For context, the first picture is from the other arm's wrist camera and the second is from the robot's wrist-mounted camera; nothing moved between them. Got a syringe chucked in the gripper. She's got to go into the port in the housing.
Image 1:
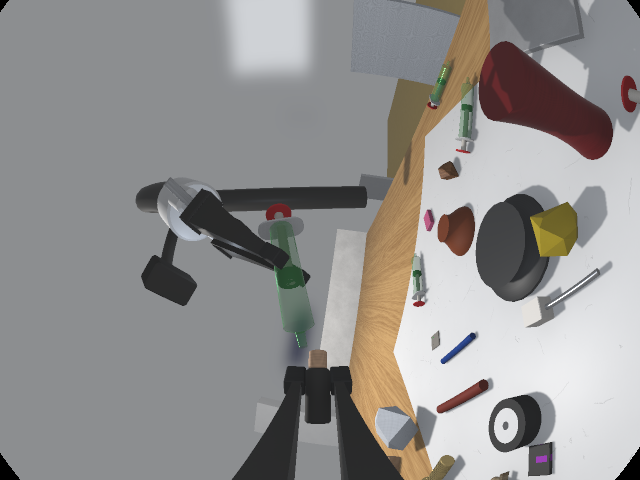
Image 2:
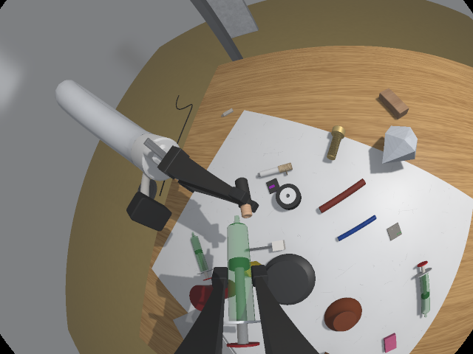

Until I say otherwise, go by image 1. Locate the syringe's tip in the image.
(303, 347)
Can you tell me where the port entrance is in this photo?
(317, 351)
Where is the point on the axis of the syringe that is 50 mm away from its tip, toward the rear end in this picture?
(287, 266)
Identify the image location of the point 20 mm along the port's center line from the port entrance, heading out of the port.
(317, 316)
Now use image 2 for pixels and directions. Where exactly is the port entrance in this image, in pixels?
(247, 216)
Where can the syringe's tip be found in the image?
(236, 216)
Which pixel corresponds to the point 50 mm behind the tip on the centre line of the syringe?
(239, 275)
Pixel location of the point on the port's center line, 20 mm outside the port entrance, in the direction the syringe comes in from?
(250, 238)
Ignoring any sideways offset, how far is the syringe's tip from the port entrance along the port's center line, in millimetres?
1 mm
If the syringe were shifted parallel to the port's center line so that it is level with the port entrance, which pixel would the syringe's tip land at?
(236, 215)
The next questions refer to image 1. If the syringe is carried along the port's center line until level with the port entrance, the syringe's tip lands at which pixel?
(303, 348)
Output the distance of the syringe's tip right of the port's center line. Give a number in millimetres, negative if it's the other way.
-7
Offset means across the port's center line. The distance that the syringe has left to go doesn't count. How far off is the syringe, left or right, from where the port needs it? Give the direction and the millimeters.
7 mm left
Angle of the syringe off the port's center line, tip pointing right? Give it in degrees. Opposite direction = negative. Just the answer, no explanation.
13
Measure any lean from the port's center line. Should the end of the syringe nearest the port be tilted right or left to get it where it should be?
left
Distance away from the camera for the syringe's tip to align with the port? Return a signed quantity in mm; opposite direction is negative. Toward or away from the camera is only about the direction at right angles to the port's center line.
6
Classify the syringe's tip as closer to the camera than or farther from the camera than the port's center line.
Closer
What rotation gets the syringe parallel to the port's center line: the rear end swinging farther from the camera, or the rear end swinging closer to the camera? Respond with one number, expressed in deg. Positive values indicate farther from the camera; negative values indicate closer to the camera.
-1
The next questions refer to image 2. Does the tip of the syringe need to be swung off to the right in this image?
No.
